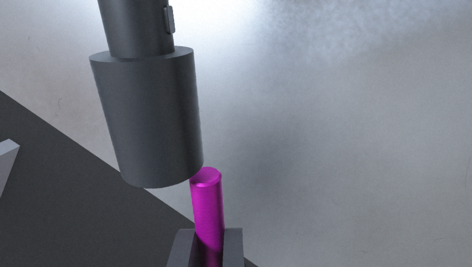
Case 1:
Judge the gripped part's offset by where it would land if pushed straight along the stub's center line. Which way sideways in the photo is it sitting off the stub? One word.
left
